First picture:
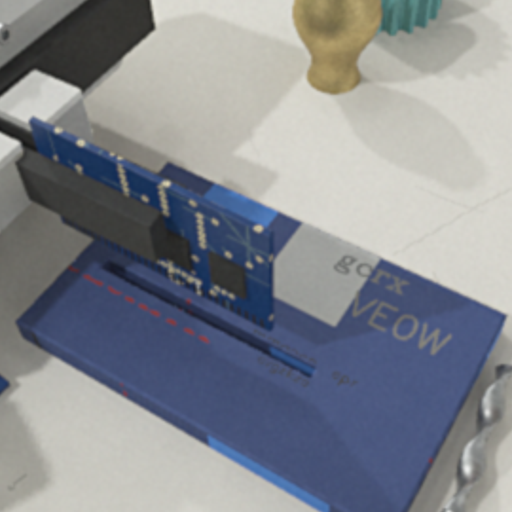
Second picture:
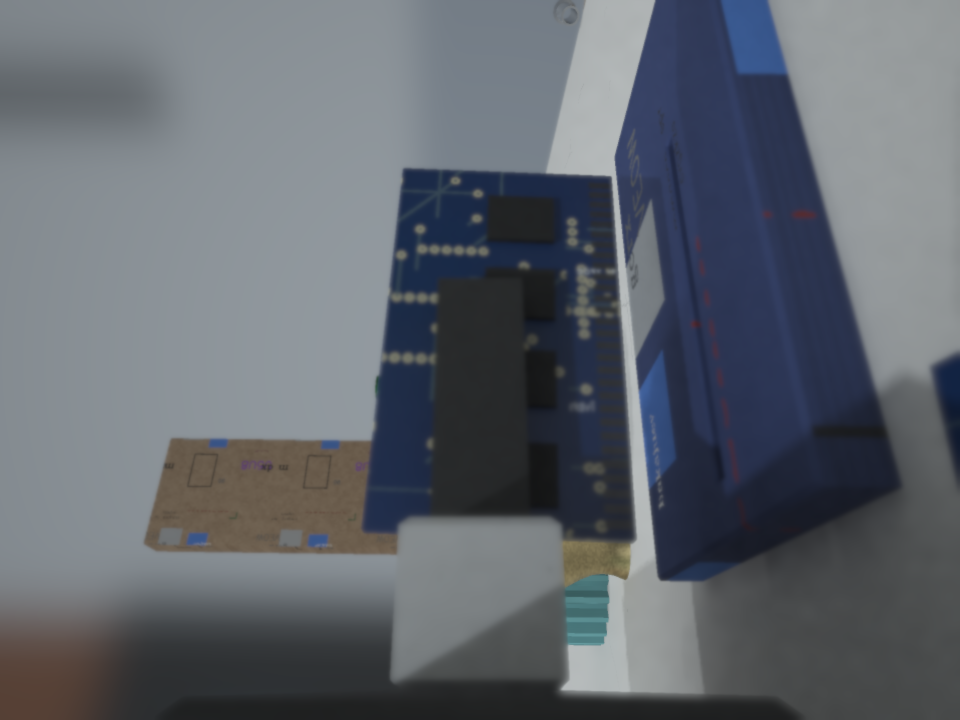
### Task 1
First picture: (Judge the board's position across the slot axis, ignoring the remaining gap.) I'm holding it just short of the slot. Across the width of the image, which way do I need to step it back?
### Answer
To the right.
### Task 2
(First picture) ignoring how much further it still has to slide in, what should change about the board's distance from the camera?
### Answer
make it closer
